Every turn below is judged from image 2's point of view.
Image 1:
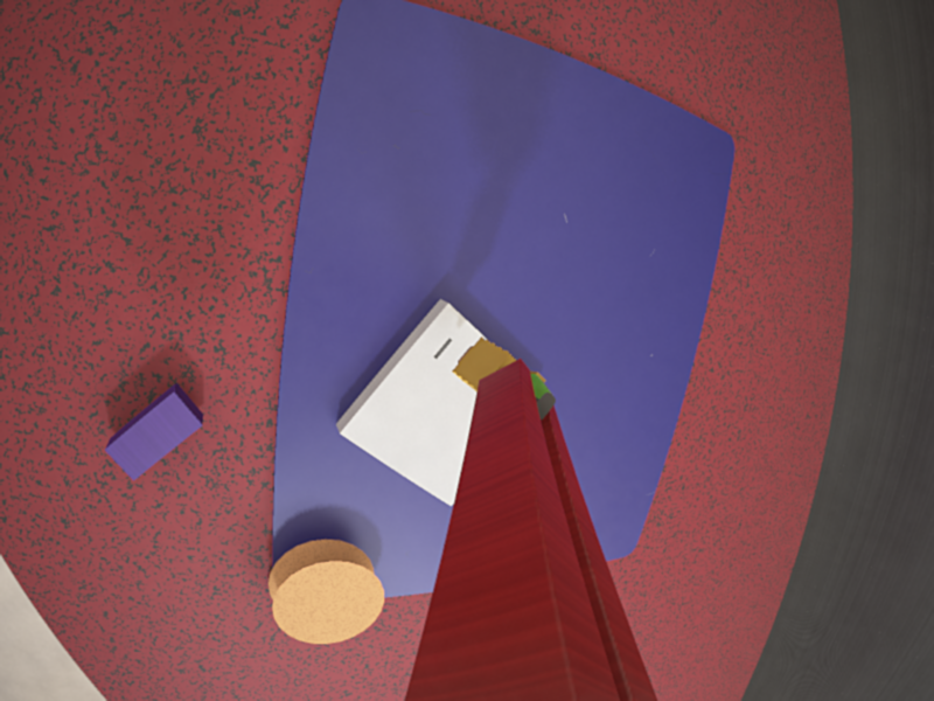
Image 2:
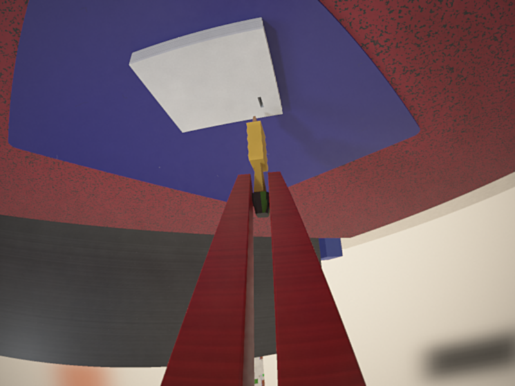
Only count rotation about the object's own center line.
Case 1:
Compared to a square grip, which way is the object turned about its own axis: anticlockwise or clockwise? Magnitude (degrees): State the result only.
6° anticlockwise
